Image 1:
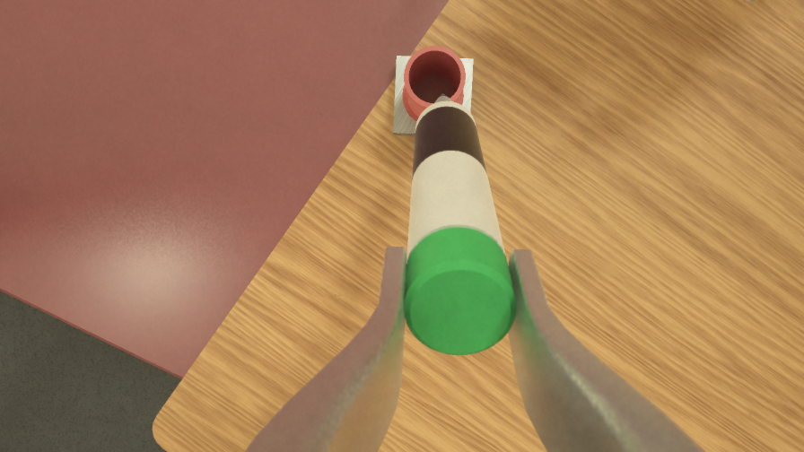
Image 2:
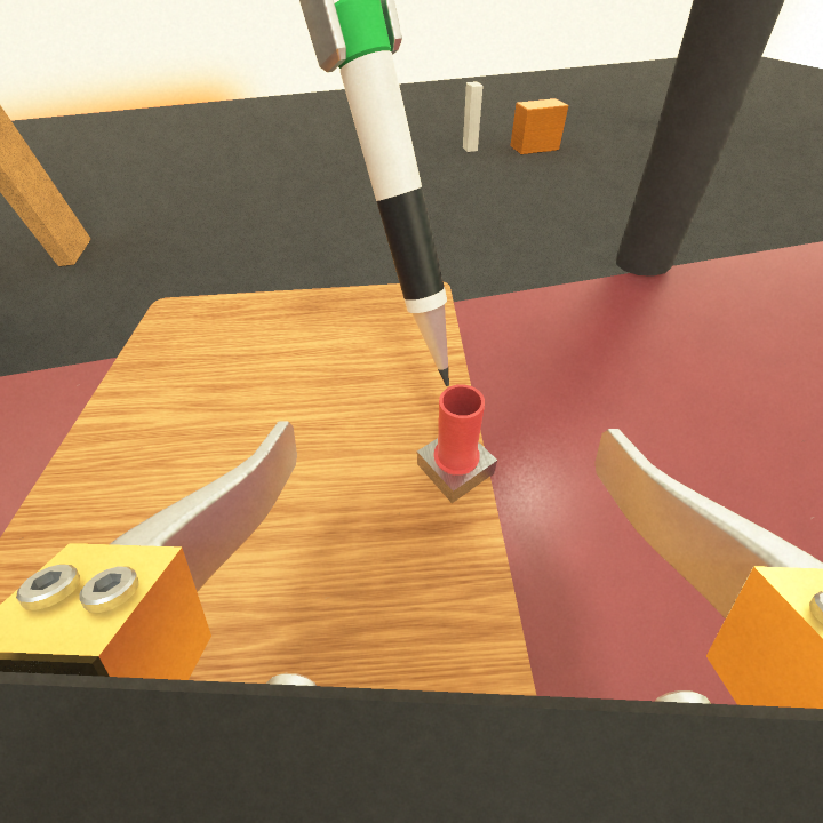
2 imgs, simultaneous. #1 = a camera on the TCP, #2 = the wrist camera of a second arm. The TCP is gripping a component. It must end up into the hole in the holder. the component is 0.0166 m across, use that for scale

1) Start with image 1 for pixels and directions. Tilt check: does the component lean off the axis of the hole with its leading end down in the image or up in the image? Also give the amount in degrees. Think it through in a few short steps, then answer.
Leading end at (442, 96)
50 mm back along its center line: (446, 144)
If it were straight, that would be at (448, 67)
The difference has a component of 75.1 px down in the image
At about 4.01 px/mm, that's 75.1 / 4.01 = 18.7 mm
Its tail end leans asin(18.7 / 50) = 22° that way, so its leading end points up in the image
Answer: 22° up
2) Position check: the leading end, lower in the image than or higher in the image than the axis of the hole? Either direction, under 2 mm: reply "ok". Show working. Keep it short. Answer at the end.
Leading end at (442, 96), hole at (434, 77)
Gap along the axis ≈ 6.1 mm
Pushed straight in, it lands at (442, 98)
Its miss has a component of 21.9 px down in the image
Scale that way ≈ 3.01 px/mm
Offset = 21.9 / 3.01 = 7.3 mm
Answer: Lower
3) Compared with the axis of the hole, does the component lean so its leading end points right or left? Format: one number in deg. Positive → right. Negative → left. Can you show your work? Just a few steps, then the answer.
Leading end at (442, 96)
50 mm back along its center line: (446, 144)
If it were straight, that would be at (448, 67)
The difference has a component of 0.9 px left
At about 3.98 px/mm, that's 0.9 / 3.98 = 0.2 mm
Its tail end leans asin(0.2 / 50) = 0° that way
Answer: 0
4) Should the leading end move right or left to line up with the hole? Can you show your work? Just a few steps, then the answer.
Leading end at (442, 96), hole at (434, 77)
Gap along the axis ≈ 6.1 mm
Pushed straight in, it lands at (442, 98)
Its miss has a component of 7.8 px right
Scale that way ≈ 2.98 px/mm
Offset = 7.8 / 2.98 = 2.6 mm
Answer: Left
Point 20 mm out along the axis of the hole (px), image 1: (435, 65)
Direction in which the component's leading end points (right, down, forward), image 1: [0.04, -0.43, 0.90]
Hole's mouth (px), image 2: (461, 400)
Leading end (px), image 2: (447, 385)
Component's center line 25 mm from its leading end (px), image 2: (434, 334)
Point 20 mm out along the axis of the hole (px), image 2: (464, 369)
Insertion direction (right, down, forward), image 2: [0.03, 0.64, 0.76]
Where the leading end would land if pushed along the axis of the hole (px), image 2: (446, 394)
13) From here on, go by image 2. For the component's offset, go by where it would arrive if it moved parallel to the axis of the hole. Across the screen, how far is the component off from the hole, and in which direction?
7.0 mm to the left
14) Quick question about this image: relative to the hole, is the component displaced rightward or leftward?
It's displaced leftward.
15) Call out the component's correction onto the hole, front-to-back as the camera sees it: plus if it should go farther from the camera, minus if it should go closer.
-3.2 mm
